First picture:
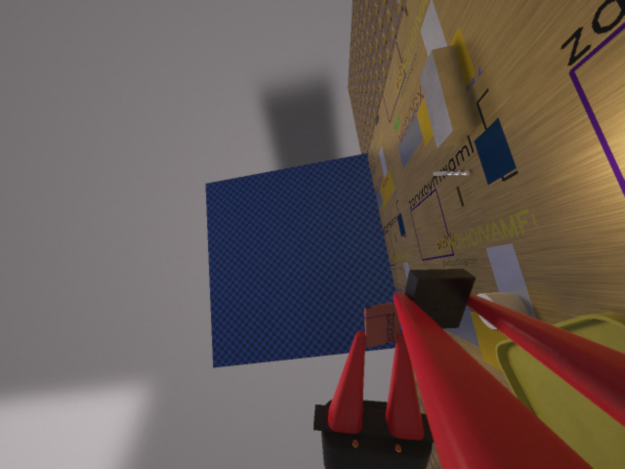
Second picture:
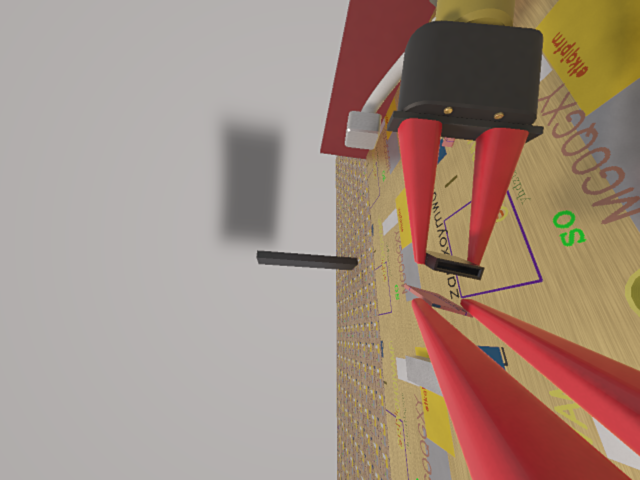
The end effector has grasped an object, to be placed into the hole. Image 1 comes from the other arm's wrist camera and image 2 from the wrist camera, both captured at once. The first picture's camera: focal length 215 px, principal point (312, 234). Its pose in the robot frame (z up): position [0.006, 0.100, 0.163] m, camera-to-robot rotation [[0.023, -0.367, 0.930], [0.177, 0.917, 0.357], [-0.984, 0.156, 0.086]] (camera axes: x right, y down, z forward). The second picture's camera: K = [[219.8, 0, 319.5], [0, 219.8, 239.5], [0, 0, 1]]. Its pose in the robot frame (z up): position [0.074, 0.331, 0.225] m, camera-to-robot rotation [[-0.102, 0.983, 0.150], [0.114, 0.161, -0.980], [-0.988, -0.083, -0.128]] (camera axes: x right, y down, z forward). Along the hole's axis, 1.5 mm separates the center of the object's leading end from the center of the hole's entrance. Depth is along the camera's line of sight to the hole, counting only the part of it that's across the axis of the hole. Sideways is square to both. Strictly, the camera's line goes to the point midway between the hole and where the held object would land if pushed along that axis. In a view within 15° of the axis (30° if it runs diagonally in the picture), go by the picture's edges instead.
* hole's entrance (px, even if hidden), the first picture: (428, 323)

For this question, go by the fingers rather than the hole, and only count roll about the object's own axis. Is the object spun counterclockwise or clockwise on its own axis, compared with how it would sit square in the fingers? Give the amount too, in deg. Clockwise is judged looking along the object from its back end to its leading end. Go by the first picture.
clockwise, 16 degrees
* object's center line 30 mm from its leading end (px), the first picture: (382, 340)

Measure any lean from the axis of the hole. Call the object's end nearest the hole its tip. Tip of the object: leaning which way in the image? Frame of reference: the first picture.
Left

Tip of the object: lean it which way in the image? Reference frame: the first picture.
Right
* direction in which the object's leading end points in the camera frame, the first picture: [-0.11, -0.95, -0.31]

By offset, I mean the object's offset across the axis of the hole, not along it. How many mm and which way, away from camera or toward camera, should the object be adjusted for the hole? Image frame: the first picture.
5 mm toward the camera.

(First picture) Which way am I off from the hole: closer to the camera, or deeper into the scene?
Deeper into the scene.
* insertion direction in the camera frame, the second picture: [0.08, -0.14, 0.99]
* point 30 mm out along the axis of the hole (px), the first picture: (418, 360)
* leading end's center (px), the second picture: (421, 290)
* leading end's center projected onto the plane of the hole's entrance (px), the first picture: (382, 302)
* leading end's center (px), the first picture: (382, 304)

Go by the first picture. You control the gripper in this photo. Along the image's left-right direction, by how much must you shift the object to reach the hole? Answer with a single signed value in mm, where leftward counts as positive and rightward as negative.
-27 mm
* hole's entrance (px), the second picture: (458, 269)
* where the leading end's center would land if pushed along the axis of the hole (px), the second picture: (420, 289)

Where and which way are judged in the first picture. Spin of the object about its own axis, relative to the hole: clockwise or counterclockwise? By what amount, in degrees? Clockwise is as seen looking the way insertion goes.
clockwise, 5 degrees

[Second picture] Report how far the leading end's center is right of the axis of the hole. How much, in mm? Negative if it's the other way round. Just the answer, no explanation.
-23

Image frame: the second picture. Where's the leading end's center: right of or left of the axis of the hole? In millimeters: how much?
left, 23 mm
